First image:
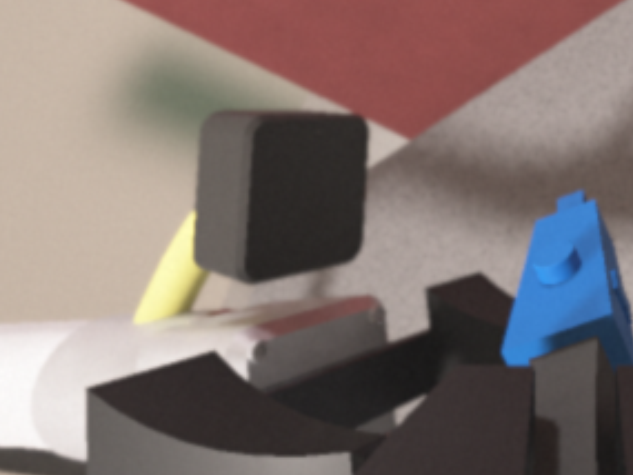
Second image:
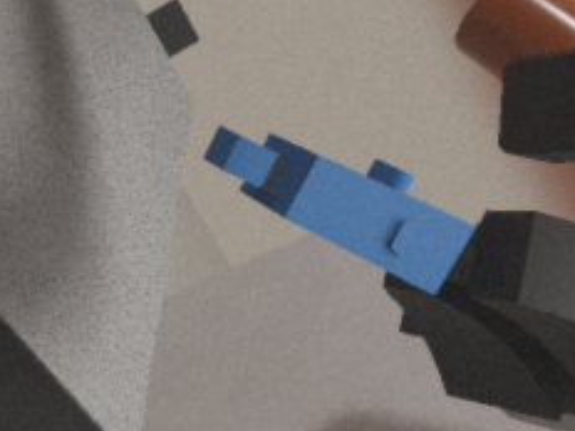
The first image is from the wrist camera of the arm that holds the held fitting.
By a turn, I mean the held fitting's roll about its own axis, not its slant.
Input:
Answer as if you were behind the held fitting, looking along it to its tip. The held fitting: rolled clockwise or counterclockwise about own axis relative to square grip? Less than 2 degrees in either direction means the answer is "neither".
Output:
Counterclockwise
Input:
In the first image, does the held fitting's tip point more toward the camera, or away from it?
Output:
Away
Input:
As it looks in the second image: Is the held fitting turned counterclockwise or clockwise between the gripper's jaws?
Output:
Clockwise
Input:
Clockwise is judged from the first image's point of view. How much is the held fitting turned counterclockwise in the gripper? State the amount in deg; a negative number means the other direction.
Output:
22
